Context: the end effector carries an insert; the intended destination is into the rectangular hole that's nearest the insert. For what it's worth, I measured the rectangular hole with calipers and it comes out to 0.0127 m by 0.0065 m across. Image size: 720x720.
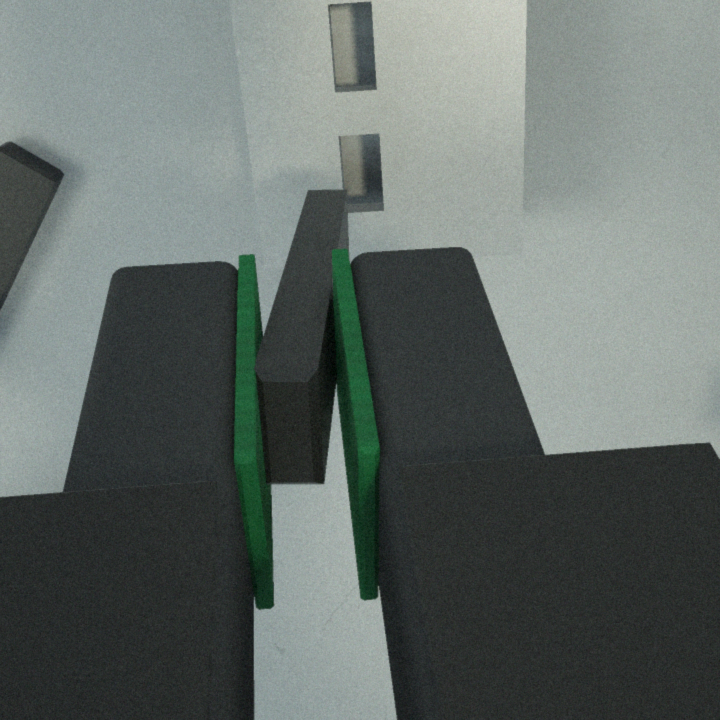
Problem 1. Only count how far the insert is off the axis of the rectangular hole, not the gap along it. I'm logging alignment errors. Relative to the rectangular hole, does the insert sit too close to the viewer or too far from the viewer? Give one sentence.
It sits too far from the viewer.
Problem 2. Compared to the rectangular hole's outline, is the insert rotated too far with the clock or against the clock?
with
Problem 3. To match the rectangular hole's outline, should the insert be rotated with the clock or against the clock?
against
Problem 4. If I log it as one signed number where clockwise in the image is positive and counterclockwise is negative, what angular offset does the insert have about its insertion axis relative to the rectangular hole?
3°
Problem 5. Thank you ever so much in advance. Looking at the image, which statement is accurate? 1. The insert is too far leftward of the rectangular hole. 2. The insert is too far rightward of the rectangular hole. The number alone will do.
1
